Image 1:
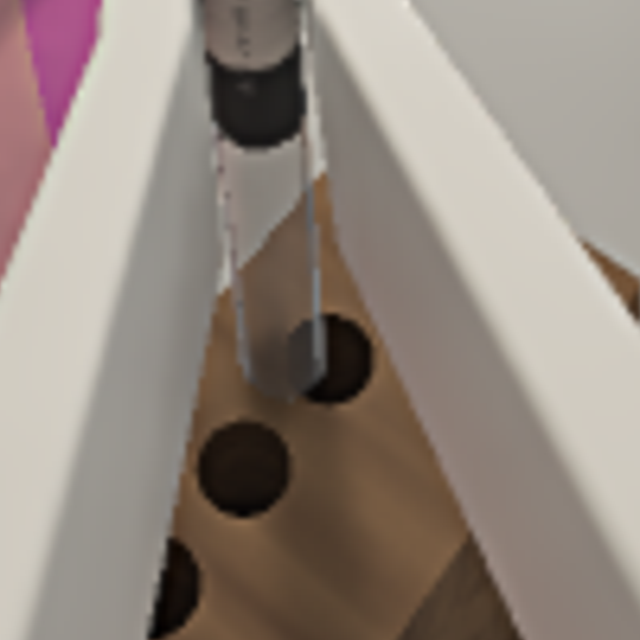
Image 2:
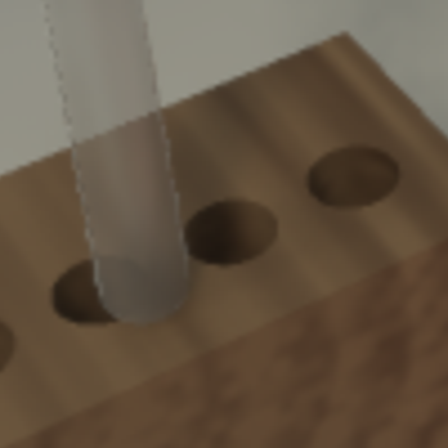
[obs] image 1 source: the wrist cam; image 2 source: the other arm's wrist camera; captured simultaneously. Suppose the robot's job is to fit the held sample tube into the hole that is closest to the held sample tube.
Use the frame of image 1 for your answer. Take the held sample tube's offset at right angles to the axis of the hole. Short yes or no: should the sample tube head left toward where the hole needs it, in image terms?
No

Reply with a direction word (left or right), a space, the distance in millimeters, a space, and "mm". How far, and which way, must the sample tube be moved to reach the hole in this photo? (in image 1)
right 4.4 mm

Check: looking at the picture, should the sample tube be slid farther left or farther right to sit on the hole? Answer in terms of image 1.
Farther right
